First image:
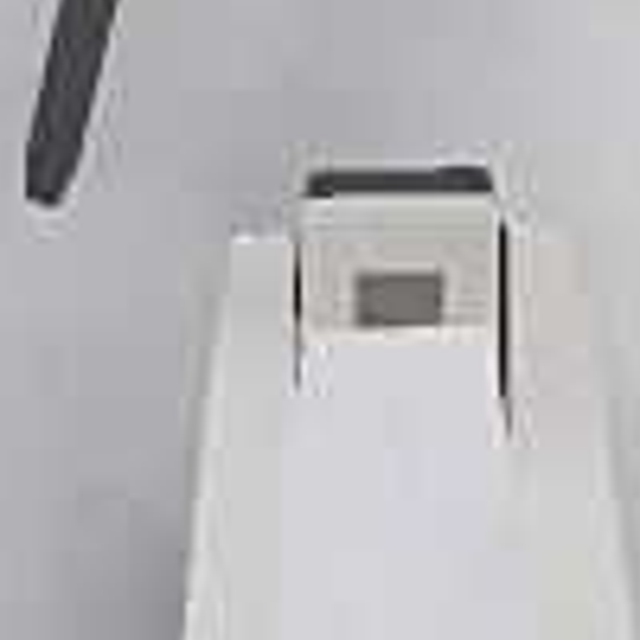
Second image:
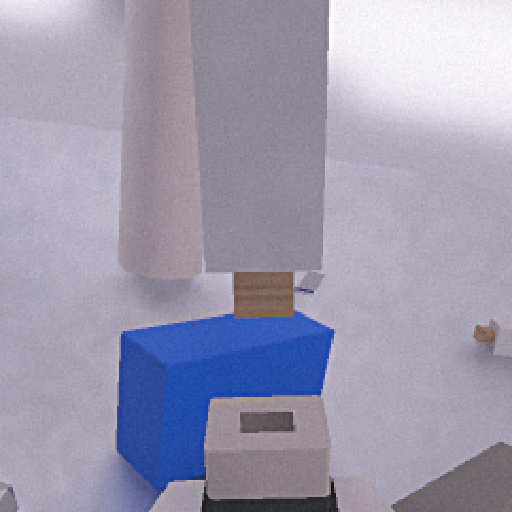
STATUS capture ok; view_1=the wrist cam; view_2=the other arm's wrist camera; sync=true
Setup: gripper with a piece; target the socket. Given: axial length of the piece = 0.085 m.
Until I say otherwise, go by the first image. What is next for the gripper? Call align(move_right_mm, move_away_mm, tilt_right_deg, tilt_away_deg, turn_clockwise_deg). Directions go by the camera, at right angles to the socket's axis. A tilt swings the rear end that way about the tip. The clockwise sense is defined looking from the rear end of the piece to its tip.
align(0.0, 0.0, -1, -1, 0)
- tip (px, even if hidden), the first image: (398,374)
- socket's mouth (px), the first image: (400,305)
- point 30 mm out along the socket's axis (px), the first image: (398,396)
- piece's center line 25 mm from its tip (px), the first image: (400,471)
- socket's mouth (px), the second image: (267,421)
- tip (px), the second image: (263,309)
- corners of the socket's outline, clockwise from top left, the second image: (240,412), (293,411), (295,431), (239,432)
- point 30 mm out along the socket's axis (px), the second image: (263,274)
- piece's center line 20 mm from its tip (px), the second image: (262,196)
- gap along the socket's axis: 23.5 mm
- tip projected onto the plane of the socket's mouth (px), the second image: (266,421)
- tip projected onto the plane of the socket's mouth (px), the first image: (399,305)
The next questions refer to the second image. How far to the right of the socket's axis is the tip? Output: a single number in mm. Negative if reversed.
0.0
